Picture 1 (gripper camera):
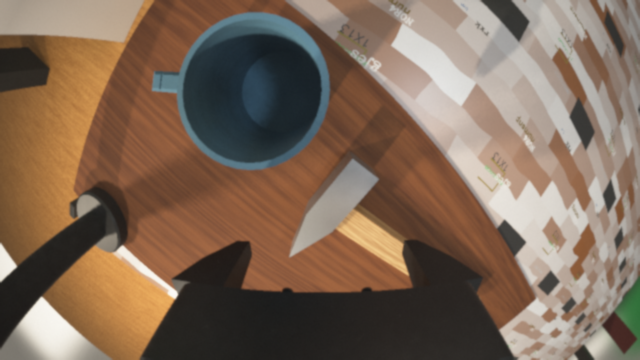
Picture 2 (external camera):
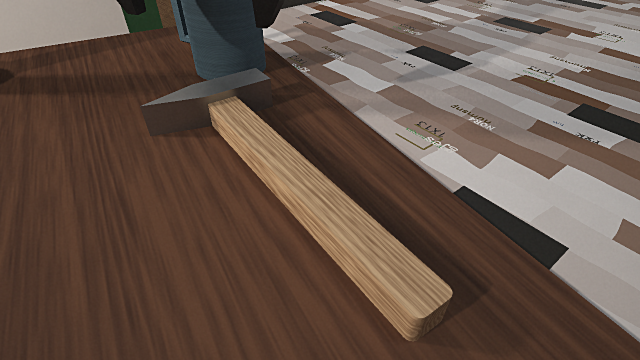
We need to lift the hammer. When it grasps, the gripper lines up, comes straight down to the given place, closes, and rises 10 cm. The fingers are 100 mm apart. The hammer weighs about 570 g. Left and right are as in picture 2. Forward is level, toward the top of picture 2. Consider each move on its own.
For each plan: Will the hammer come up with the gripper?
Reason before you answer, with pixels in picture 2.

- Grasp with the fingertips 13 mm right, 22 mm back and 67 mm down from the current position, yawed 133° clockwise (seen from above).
Open fingertips: (162, 128) and (279, 97)
Their height above the table: 15 mm
Way in: clear.
The fingers overlap it by 6 mm from their tips.
Width at the pads: 25 mm
Once gripped, the pads press on it head-on.
Weight: about 570 g
Center of mass: (228, 107), 9 mm horizontally from the middle of where it's gripped
The pads can hold that.
Answer: Yes.

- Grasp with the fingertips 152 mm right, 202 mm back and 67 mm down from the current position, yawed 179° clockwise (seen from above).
Open fingertips: (344, 288) and (576, 346)
Their height above the table: 14 mm
Way in: clear.
The fingers overlap it by 6 mm from their tips.
They only catch its edge, so the first finger pushes it aside.
Answer: No.

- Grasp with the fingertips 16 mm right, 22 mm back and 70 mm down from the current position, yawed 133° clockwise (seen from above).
Open fingertips: (166, 133) and (282, 101)
Their height above the table: 11 mm
Way in: clear.
The fingers overlap it by 10 mm from their tips.
Width at the pads: 25 mm
Once gripped, the pads press on it head-on.
Weight: about 570 g
Center of mass: (228, 107), 10 mm horizontally from the middle of where it's gripped
The pads can hold that.
Answer: Yes.
